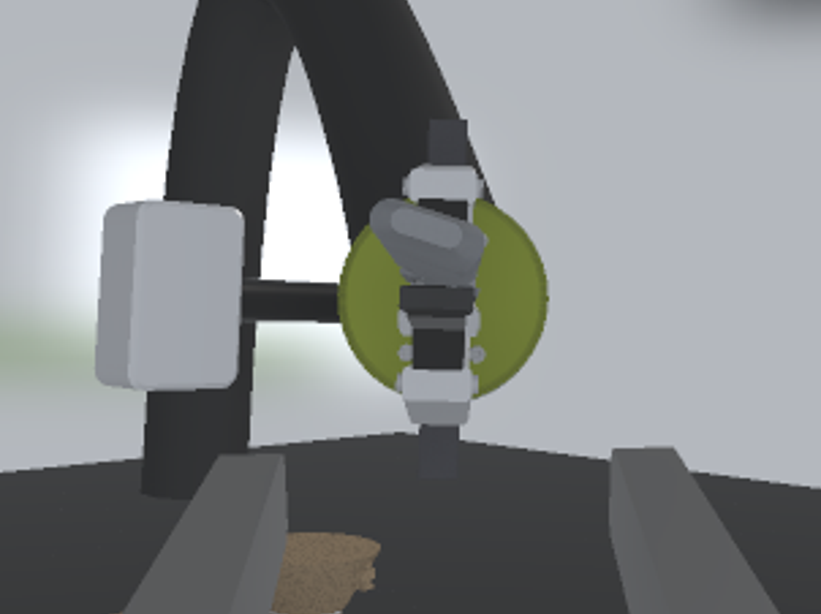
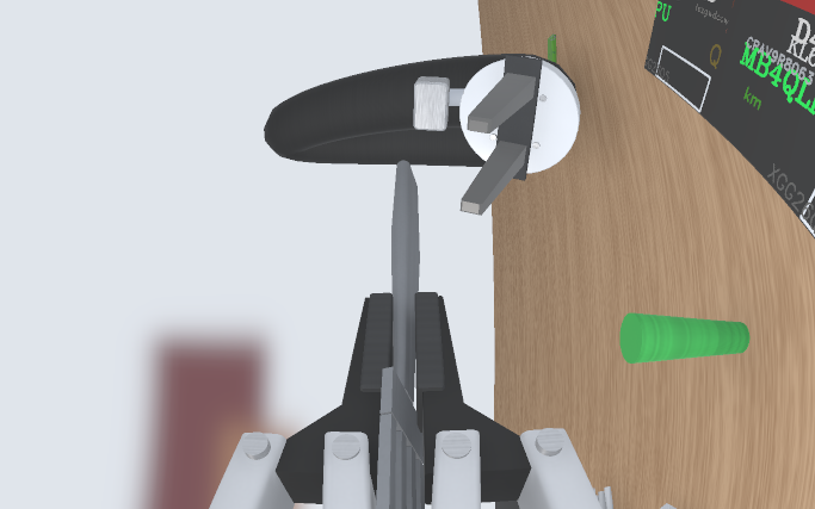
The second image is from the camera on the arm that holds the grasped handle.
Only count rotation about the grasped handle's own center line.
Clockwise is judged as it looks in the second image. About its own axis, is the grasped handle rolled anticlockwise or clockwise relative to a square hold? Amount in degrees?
anticlockwise, 16°
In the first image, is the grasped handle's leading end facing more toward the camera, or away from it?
toward
